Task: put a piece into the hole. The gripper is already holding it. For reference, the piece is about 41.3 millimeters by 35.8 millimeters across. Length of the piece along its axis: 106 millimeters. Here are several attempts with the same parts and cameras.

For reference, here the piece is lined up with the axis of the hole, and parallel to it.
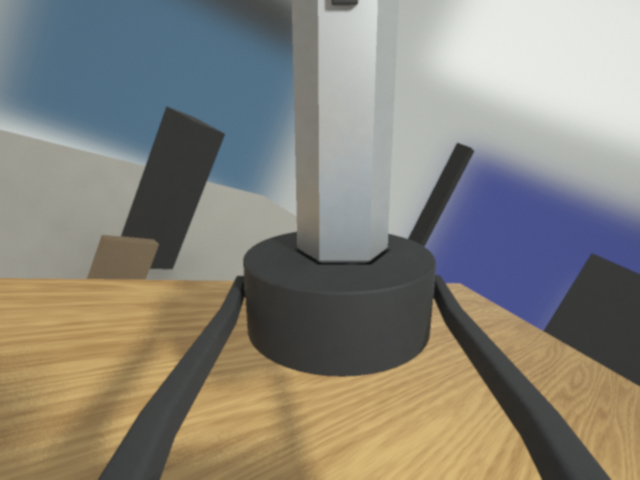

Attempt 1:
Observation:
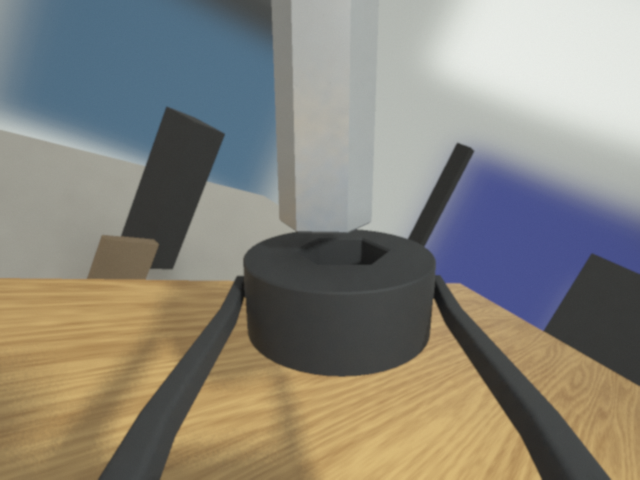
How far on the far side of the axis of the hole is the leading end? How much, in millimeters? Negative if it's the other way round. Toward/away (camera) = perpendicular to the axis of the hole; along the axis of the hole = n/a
-1.1

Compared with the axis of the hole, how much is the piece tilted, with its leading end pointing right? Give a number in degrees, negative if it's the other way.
0.0

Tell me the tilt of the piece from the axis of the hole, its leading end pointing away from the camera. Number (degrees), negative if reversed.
0.0

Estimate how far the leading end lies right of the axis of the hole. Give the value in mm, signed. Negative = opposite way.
-7.9
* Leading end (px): [325, 223]
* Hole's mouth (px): [342, 250]
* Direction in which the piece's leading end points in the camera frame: [0.01, 0.96, 0.29]

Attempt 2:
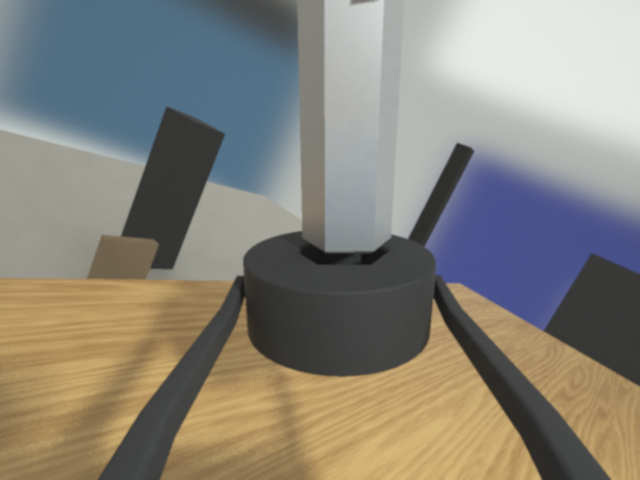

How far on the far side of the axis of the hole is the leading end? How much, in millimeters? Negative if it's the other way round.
4.3

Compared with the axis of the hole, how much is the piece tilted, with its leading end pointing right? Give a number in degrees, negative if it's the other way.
-0.1

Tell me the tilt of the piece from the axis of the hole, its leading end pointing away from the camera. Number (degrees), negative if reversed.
2.1

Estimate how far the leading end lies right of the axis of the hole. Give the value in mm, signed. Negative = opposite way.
1.9
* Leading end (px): [346, 240]
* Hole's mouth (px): [342, 250]
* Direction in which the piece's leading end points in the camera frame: [0.01, 0.94, 0.33]

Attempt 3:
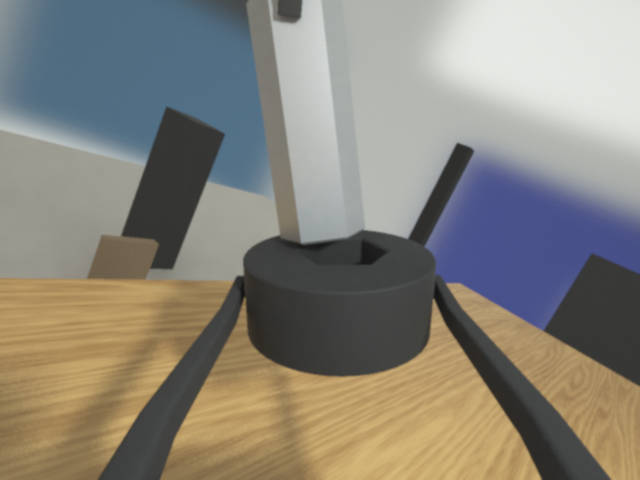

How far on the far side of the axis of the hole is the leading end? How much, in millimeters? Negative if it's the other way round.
11.7

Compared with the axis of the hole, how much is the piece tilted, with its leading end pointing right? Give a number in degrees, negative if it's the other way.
6.9

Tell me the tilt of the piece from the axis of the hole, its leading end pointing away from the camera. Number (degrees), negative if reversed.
-5.3

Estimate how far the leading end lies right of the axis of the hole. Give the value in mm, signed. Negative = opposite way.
-9.1
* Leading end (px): [323, 235]
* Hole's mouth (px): [342, 250]
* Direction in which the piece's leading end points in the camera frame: [0.12, 0.97, 0.20]

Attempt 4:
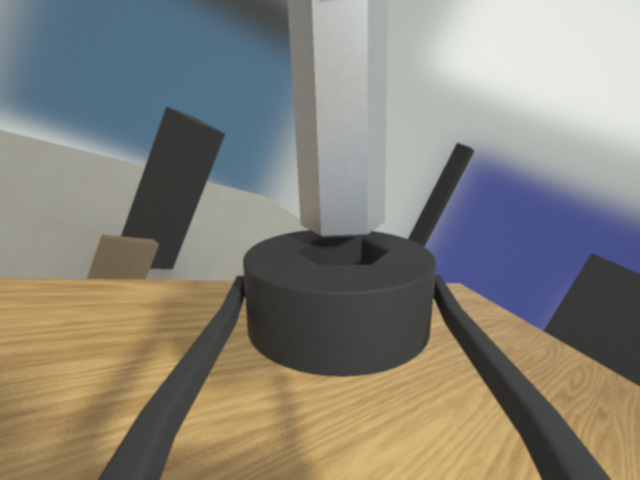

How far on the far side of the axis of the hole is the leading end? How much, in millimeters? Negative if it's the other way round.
16.0

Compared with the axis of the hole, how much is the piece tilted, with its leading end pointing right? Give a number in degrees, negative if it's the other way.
1.8

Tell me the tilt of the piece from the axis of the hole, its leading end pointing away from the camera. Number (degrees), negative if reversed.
2.4

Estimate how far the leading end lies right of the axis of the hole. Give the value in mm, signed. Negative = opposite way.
0.0
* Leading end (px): [342, 225]
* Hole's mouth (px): [342, 250]
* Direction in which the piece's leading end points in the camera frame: [0.04, 0.94, 0.33]

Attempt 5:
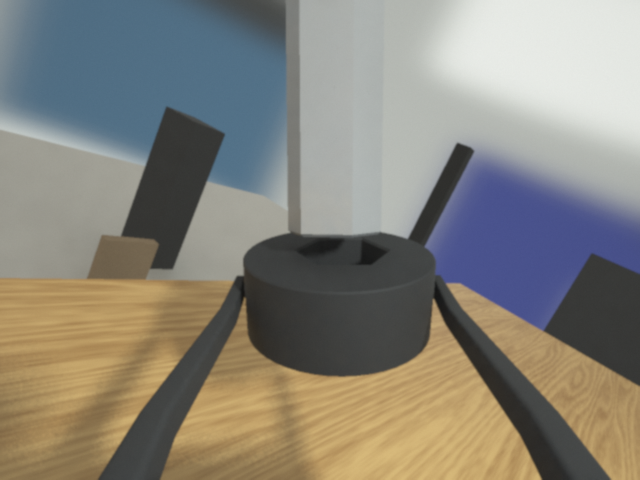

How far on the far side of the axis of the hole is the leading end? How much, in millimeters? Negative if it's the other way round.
-6.0

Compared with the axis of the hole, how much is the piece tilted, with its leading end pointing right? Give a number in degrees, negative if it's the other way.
0.3

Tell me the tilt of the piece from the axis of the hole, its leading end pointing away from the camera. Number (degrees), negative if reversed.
-11.1

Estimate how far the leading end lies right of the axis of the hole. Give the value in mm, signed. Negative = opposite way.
-4.0
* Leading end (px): [333, 233]
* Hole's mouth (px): [342, 250]
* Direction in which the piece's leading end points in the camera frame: [0.00, 0.99, 0.11]

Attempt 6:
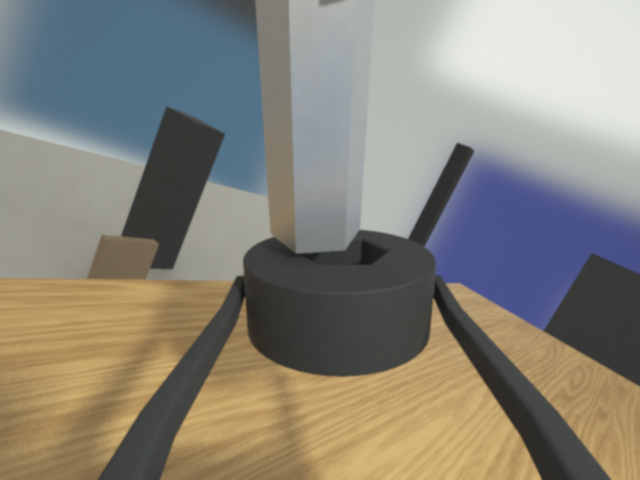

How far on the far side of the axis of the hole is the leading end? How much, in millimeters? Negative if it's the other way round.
2.2

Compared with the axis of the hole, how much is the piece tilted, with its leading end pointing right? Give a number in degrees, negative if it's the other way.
-0.9

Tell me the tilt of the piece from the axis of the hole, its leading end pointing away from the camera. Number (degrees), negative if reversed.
13.4

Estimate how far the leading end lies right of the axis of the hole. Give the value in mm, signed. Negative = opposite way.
-12.2
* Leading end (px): [315, 233]
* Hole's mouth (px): [342, 250]
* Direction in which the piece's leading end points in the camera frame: [-0.01, 0.86, 0.51]

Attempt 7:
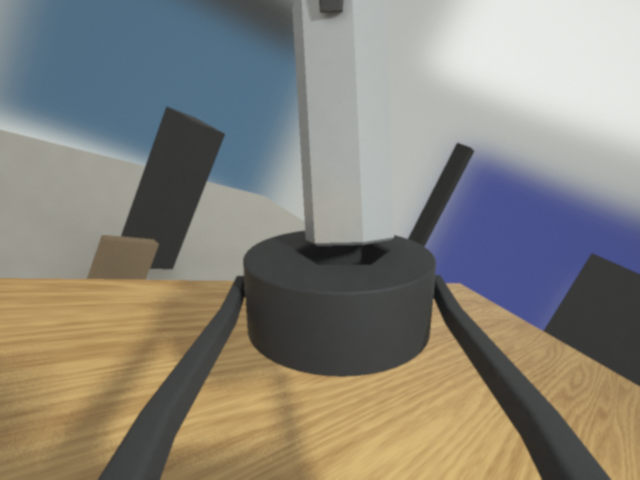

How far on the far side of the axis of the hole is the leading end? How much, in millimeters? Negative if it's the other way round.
0.3

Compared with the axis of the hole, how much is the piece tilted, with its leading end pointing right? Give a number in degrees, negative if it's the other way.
3.5

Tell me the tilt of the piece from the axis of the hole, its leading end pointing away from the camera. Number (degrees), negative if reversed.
-11.9

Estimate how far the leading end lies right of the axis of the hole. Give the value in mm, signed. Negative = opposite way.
2.8
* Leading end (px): [348, 240]
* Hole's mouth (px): [342, 250]
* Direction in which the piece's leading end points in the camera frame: [0.05, 0.99, 0.09]
